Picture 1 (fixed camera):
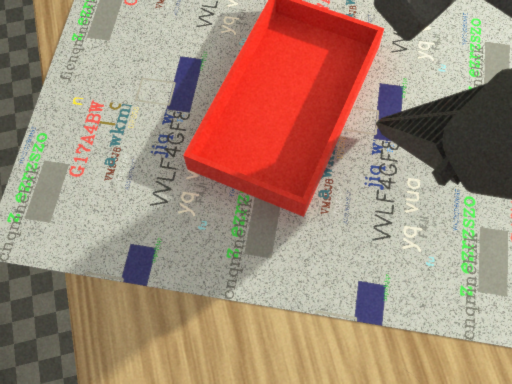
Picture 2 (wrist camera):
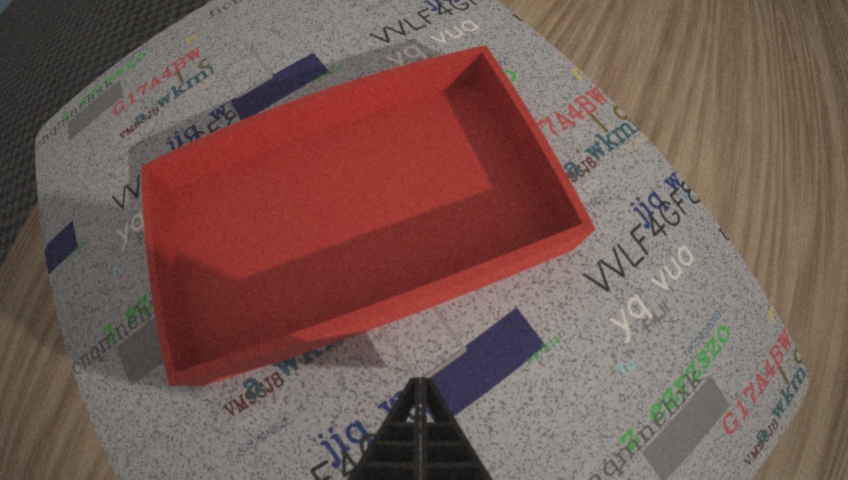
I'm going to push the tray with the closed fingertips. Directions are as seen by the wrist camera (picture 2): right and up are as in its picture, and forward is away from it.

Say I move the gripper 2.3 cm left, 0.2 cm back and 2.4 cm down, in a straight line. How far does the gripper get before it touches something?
All the way
